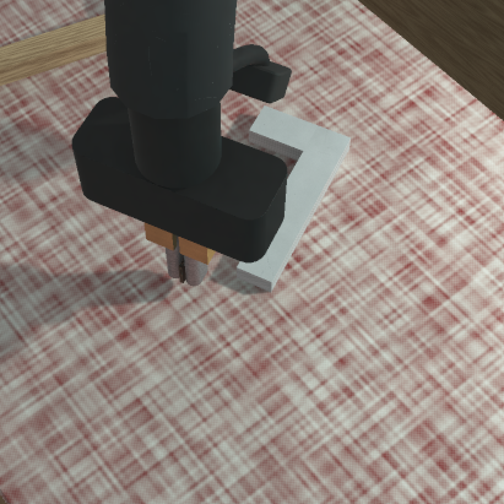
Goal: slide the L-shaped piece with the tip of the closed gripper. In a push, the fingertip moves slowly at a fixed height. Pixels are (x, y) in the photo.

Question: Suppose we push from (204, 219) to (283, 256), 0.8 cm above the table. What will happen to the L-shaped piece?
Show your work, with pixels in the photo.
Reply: In the photo, it goes mostly right.
The center of mass is at (292, 187).
The push's line passes below the center of mass.
Pushing right, below the center of mass, turns it counterclockwise.
Answer: It slides, and turns counterclockwise by about 20° (seen from above).
